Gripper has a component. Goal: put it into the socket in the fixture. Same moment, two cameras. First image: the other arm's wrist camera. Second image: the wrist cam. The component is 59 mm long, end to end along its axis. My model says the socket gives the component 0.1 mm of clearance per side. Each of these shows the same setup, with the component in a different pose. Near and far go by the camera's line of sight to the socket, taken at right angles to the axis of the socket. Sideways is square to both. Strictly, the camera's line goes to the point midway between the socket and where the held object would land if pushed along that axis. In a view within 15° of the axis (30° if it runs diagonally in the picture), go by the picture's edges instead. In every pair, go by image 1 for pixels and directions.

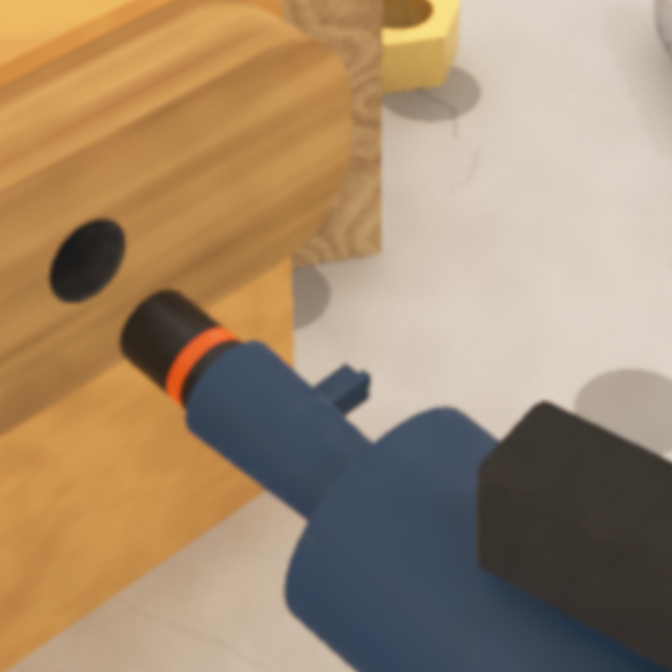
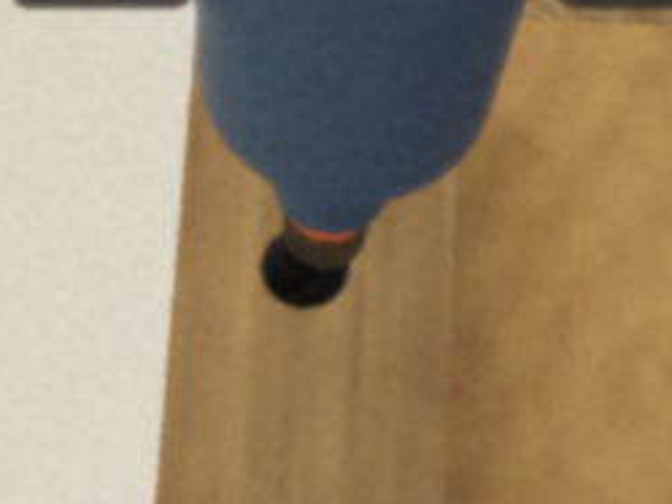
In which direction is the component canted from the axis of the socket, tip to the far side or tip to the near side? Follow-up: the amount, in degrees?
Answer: 4.5° to the near side
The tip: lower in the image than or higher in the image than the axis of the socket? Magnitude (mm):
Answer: 1 mm lower
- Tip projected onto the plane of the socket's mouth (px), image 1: (91, 278)

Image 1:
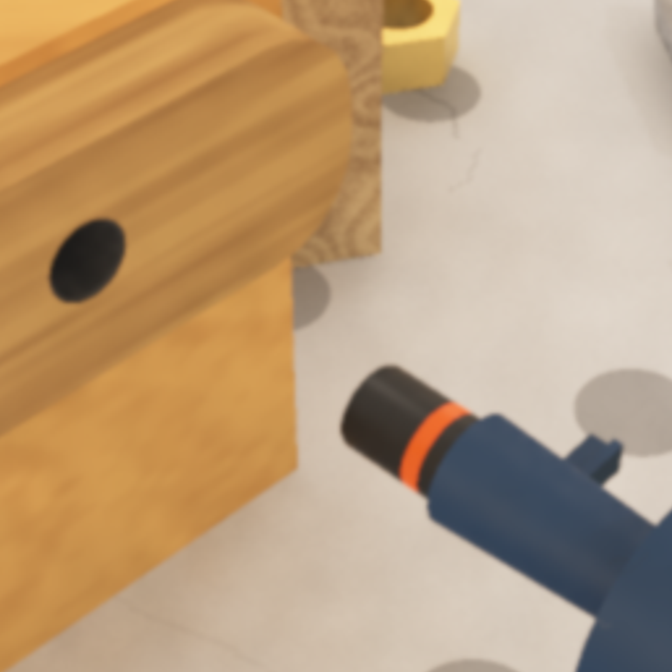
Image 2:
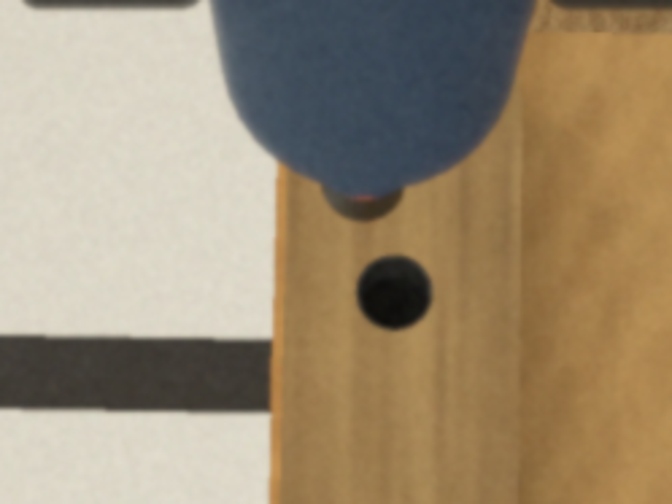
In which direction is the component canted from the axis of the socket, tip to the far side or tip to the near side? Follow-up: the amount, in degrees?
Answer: 3.2° to the near side
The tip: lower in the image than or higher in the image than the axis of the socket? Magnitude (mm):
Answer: 4 mm higher
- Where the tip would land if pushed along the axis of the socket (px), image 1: (112, 217)

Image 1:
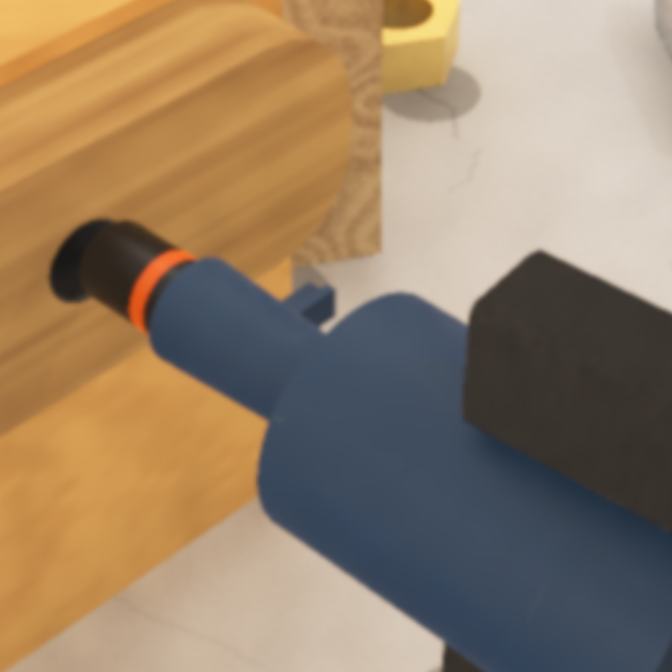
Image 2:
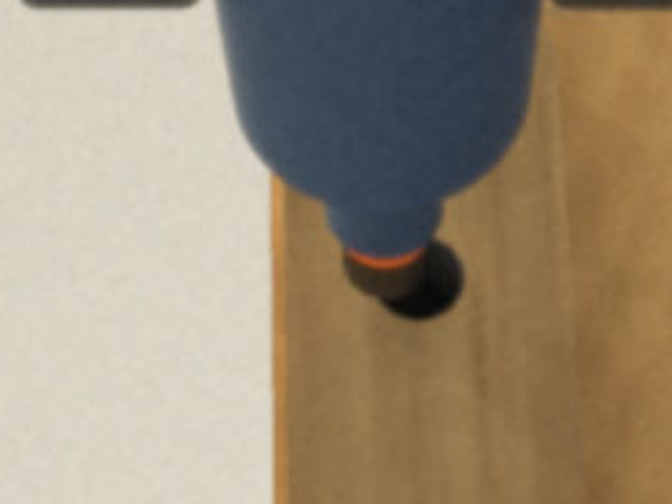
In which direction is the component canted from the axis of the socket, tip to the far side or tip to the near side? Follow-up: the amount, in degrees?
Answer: 1.2° to the near side
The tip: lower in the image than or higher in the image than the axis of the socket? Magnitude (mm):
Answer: 1 mm higher
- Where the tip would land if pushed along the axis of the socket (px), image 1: (82, 236)

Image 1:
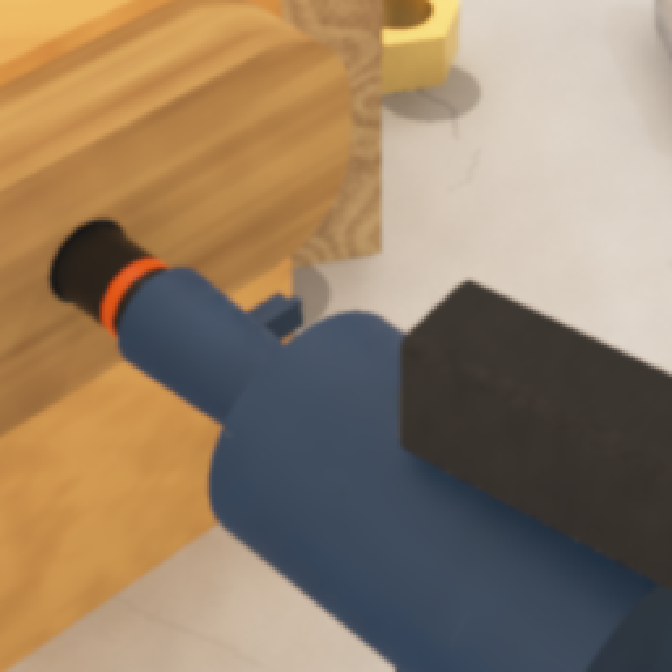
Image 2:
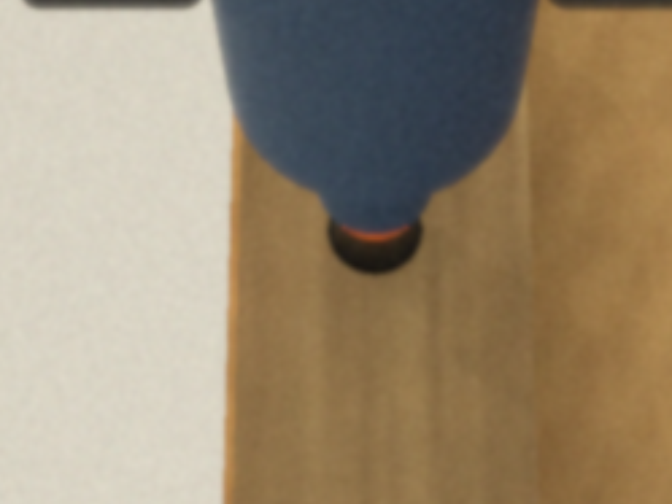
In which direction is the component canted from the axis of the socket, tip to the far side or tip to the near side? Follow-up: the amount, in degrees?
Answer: 0.0°
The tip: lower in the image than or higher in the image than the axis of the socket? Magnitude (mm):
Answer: 0 mm
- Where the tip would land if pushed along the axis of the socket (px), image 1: (88, 261)

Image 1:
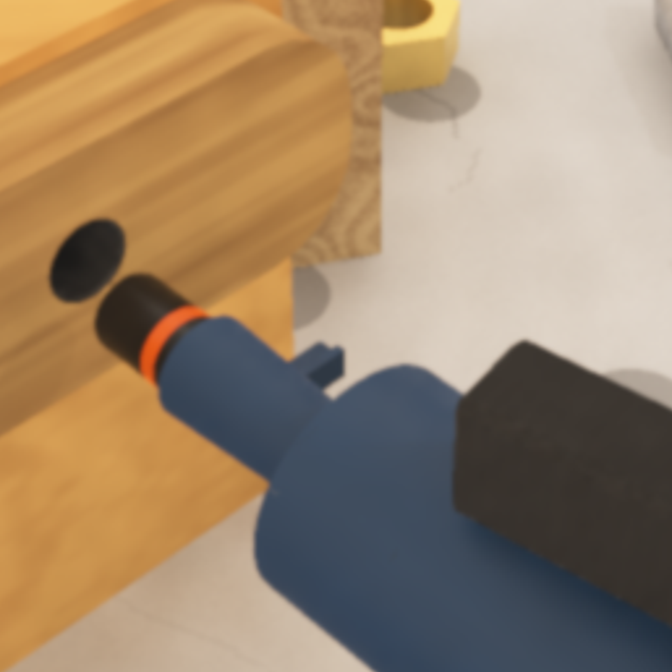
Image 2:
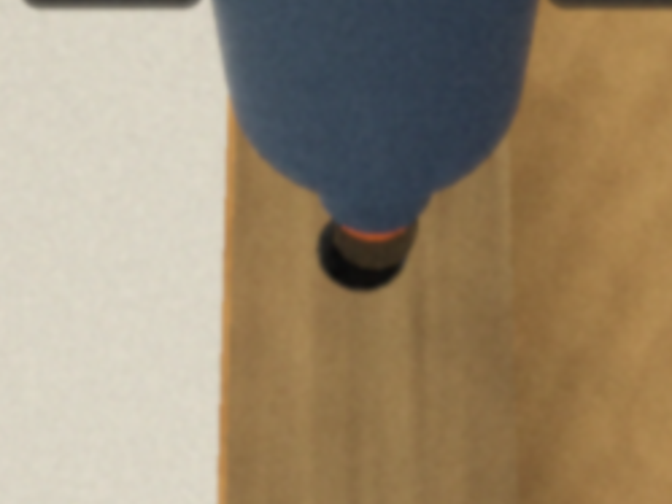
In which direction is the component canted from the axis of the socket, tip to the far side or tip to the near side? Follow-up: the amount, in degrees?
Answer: 0.0°
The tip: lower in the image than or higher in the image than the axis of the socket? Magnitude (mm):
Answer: 1 mm lower
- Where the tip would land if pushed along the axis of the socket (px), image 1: (82, 275)
